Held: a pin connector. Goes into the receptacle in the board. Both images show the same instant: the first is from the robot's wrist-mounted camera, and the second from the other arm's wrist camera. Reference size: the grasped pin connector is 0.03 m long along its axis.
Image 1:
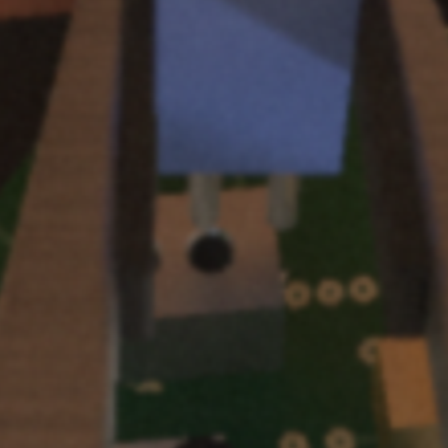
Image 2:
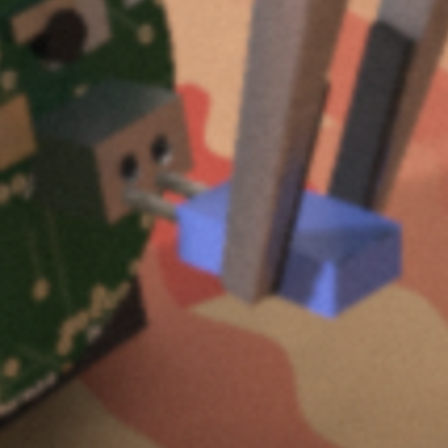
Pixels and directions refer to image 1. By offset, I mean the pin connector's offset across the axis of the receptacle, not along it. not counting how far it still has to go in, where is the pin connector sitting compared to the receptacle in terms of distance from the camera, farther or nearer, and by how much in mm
farther, 1 mm
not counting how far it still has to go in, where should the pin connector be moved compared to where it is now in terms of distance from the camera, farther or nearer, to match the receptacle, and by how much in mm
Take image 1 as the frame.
nearer, 1 mm
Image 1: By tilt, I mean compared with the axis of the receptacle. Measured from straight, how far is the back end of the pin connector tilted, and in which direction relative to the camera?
4°, away from the camera
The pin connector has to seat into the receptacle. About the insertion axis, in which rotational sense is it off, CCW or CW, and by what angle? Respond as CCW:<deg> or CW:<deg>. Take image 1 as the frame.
CW:4
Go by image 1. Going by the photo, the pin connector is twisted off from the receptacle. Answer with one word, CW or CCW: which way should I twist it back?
CCW
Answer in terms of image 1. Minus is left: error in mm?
5 mm
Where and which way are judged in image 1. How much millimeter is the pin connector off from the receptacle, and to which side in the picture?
5 mm to the right
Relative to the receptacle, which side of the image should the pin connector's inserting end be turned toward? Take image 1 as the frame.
Right
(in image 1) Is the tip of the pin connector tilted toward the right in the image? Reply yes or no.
no
